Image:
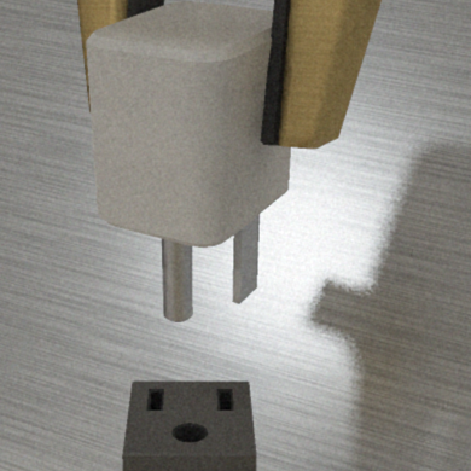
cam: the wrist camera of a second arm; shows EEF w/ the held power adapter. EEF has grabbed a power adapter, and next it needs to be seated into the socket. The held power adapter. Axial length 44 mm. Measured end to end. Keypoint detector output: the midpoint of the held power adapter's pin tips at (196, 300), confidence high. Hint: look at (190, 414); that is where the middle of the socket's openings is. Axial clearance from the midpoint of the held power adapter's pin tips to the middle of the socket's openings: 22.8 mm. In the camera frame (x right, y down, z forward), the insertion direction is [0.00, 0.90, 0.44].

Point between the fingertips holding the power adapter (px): (204, 136)

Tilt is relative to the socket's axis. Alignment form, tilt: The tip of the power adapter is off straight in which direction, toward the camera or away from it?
The tip is off straight by 5.3° away from the camera.

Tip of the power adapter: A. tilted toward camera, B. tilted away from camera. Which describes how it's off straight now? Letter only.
B

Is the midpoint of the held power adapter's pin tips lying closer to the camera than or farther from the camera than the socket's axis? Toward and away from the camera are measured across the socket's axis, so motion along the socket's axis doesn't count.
Closer

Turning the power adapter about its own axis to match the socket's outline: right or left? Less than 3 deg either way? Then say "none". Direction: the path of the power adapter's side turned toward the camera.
Right

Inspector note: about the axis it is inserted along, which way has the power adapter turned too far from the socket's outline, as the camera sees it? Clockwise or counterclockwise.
clockwise
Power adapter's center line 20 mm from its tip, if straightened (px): (196, 183)

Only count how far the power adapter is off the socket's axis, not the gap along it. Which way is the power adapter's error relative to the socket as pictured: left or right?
Right

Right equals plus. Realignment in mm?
-1.2 mm
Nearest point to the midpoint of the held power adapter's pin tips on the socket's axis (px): (189, 297)
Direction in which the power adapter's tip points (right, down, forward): [0.00, 0.86, 0.52]
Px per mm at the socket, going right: 5.6
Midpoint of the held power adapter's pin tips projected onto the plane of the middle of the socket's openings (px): (196, 418)
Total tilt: 5.3 deg
